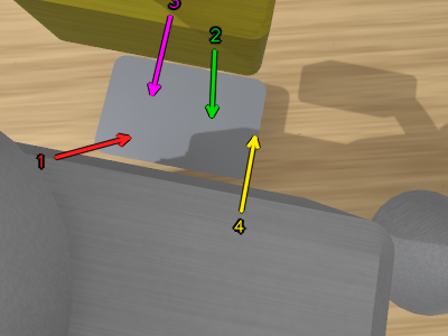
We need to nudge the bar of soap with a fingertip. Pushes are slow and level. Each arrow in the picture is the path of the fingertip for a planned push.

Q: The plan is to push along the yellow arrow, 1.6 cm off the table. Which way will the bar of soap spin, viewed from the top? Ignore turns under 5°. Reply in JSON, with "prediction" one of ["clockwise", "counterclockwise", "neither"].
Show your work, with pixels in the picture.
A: The push goes from [241, 211] to [254, 137].
In the picture, it goes mostly up.
The center of mass is at [185, 119].
The push's line passes right of the center of mass.
Pushing up, right of the center of mass, turns it counterclockwise.
Answer: {"prediction": "counterclockwise"}
